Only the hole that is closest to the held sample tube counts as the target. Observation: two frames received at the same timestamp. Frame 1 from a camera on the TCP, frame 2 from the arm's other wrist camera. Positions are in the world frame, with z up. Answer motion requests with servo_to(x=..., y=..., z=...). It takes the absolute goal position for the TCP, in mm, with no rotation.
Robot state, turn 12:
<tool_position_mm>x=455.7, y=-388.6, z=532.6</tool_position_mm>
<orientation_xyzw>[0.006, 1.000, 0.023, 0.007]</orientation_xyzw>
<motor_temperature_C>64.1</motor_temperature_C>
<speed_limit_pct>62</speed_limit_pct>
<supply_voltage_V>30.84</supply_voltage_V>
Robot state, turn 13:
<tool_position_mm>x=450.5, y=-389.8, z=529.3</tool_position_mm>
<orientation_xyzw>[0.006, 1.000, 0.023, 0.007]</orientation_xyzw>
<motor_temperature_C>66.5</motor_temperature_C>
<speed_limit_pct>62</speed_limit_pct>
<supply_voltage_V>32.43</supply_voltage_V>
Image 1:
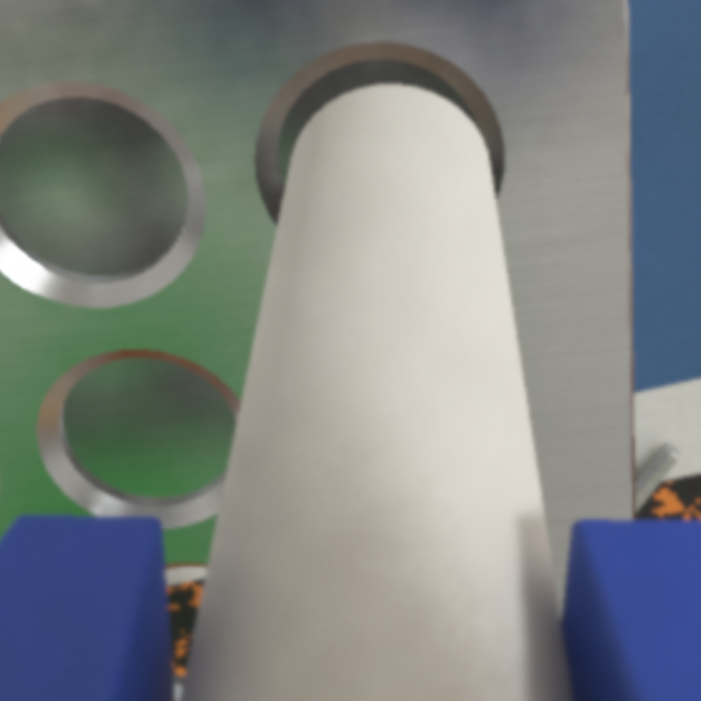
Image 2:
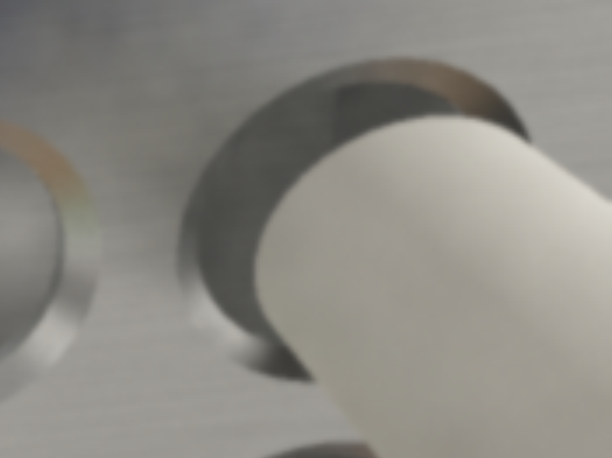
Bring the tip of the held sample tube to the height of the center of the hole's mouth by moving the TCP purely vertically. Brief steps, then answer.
Now at x=450.5, y=-389.8, z=529.3
Move by x=0.0, y=0.0, z=-2.6
x: 450.5 + 0.0 = 450.5
y: -389.8 + 0.0 = -389.8
z: 529.3 - 2.6 = 526.7
Answer: servo_to(x=450.5, y=-389.8, z=526.7)
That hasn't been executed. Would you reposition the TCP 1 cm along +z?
servo_to(x=450.5, y=-389.8, z=539.3)
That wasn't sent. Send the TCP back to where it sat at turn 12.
servo_to(x=455.7, y=-388.6, z=532.6)
